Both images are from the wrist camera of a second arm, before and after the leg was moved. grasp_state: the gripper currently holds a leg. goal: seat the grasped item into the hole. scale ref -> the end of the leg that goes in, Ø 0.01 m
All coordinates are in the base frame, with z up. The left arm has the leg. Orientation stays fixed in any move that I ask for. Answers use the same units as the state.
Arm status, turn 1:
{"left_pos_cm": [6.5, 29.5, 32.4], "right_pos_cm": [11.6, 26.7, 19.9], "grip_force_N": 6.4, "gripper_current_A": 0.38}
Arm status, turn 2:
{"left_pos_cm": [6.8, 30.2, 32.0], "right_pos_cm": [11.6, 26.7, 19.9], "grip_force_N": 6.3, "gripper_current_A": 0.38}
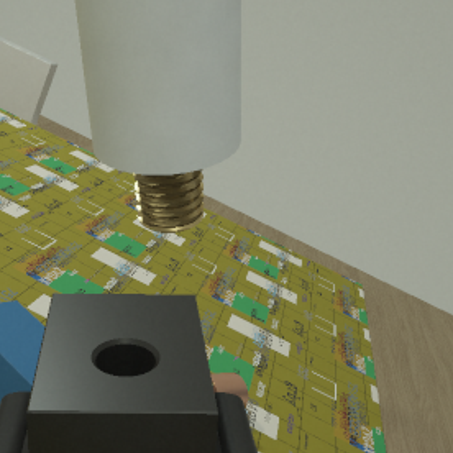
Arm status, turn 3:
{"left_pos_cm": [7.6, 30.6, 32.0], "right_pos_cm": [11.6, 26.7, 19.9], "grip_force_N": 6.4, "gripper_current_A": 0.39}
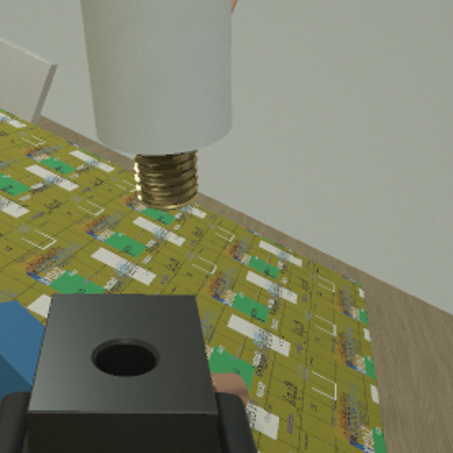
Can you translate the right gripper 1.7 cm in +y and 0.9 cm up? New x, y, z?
[11.6, 28.4, 20.8]
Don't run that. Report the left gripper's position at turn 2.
[6.8, 30.2, 32.0]
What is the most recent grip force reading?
6.4 N
